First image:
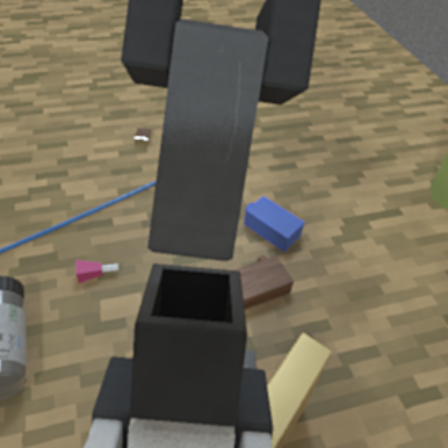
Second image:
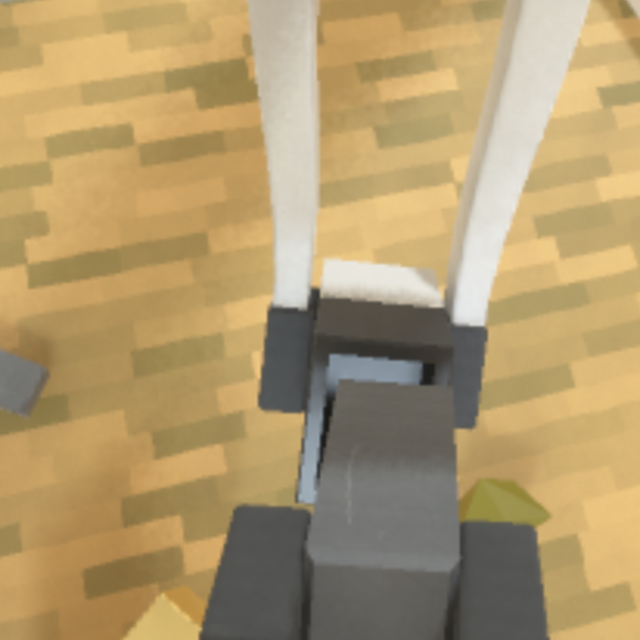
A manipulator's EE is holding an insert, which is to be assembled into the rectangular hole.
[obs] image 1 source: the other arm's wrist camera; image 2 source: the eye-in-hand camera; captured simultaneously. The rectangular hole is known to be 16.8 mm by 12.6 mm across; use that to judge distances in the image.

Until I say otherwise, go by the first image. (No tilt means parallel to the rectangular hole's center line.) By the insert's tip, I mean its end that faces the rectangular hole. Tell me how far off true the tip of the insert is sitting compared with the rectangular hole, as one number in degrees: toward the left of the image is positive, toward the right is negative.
3°

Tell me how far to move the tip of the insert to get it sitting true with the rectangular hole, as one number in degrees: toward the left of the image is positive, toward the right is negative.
-3°

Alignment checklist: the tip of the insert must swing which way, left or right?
right

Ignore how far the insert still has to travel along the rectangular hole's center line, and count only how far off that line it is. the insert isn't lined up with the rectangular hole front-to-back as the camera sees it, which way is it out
forward, toward the camera

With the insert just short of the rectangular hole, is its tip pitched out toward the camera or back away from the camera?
Out toward the camera

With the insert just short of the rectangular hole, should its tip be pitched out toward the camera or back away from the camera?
Back away from the camera

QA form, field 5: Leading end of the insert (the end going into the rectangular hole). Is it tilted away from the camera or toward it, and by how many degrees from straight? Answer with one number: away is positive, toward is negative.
-6°

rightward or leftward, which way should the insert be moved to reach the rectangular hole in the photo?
rightward

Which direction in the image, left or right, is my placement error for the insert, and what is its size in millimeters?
Left, 1.5 mm

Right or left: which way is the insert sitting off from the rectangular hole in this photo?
left
